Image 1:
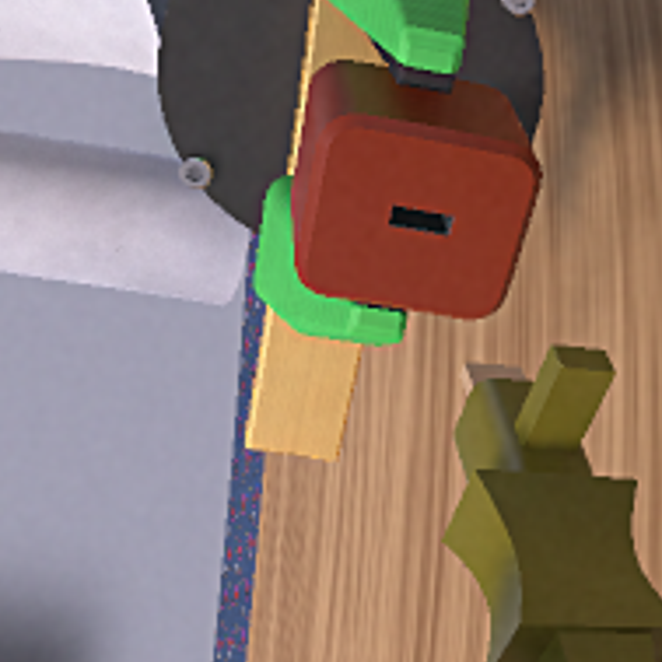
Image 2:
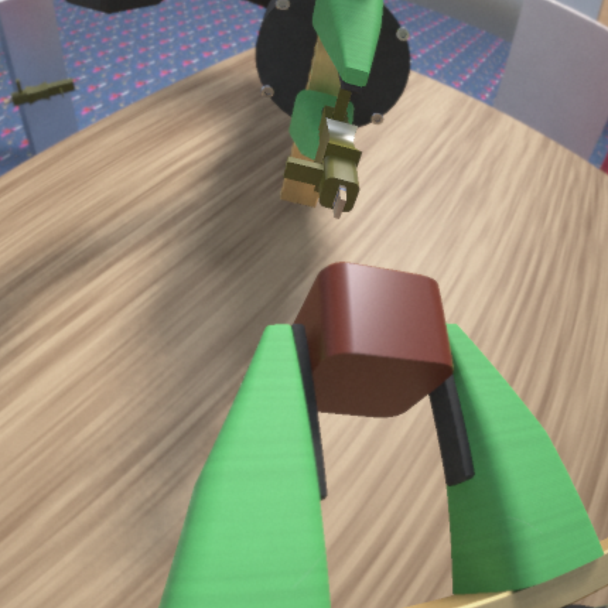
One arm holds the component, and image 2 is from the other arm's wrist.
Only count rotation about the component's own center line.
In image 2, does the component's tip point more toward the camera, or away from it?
toward
